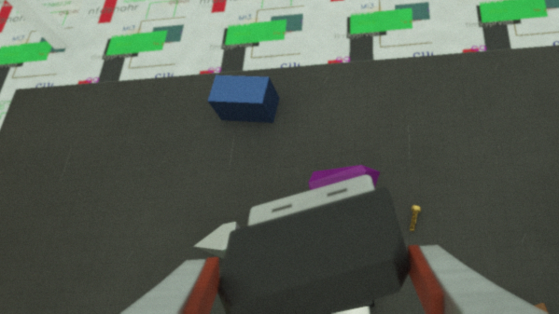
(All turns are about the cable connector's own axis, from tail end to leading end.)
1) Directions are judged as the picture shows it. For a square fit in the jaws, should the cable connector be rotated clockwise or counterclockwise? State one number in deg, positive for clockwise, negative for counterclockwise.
14.6

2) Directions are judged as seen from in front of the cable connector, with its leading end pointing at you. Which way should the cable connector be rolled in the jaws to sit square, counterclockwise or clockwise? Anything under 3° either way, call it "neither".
counterclockwise

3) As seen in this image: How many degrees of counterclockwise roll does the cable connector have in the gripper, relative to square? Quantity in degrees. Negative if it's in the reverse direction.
14.6

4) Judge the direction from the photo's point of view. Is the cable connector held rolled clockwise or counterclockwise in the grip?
counterclockwise
